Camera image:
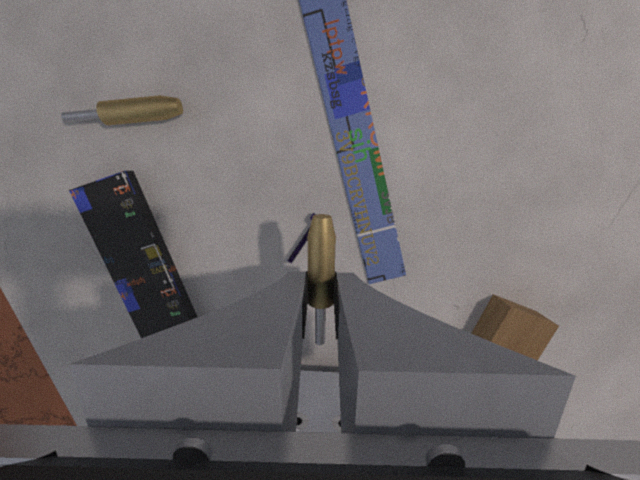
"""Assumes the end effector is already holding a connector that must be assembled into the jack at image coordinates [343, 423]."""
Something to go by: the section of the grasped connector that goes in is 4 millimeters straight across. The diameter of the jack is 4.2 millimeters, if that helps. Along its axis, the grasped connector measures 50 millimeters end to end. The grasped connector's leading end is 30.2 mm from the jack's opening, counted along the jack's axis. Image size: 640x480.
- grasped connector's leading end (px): (320, 343)
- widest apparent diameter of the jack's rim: 11 px
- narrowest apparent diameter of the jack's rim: 8 px
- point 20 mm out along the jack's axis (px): (347, 378)
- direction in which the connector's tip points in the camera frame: [-0.01, 0.95, 0.33]
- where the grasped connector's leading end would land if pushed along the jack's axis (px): (316, 409)
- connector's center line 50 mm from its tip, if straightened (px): (327, 214)
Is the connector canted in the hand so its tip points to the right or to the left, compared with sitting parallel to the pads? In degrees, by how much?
0°
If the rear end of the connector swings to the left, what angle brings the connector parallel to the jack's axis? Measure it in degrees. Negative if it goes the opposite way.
-2
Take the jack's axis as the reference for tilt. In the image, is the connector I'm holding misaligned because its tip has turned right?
Yes
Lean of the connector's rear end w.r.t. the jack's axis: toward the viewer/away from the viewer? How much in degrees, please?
toward, 7°
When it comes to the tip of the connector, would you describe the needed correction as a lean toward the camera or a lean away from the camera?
Toward
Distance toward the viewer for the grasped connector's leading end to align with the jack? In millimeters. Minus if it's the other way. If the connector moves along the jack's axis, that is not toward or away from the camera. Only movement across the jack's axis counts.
5.6
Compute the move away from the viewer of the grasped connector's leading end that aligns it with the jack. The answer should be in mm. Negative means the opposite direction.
-5.6
